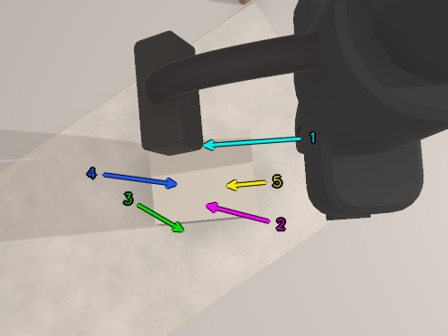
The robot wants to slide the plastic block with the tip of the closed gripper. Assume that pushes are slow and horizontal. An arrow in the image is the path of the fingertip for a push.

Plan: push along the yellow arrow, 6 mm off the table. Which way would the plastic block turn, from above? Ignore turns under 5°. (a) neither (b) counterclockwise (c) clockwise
a
